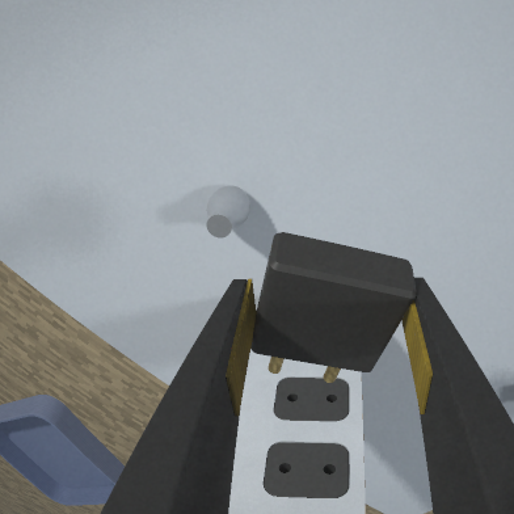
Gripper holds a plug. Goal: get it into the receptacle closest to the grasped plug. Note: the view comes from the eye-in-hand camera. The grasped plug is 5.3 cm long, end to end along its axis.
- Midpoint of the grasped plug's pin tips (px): (301, 374)
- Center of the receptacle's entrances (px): (307, 468)
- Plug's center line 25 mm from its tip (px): (319, 328)
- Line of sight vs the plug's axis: 35.6°
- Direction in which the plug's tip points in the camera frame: [-0.26, 0.63, 0.73]
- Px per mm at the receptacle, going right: 2.4
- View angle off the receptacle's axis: 33.6°
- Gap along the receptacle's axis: 56 mm
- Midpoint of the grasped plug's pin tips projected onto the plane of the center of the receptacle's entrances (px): (308, 466)
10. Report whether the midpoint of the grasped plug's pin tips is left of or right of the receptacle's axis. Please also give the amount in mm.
Right, 1 mm
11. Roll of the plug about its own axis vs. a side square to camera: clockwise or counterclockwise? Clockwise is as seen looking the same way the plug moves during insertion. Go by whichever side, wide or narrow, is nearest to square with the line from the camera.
Counterclockwise
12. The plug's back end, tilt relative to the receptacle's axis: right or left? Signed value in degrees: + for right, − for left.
14.5
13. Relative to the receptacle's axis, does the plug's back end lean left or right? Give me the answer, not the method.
Right
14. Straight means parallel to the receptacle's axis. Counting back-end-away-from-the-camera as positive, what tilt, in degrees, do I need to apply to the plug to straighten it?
12.6 degrees
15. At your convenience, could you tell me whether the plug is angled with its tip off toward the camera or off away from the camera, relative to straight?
Away
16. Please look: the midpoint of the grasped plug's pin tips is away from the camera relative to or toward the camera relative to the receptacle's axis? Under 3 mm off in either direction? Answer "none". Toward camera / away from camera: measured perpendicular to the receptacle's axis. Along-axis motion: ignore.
none
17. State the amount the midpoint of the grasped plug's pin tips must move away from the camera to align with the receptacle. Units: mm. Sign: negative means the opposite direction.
-1
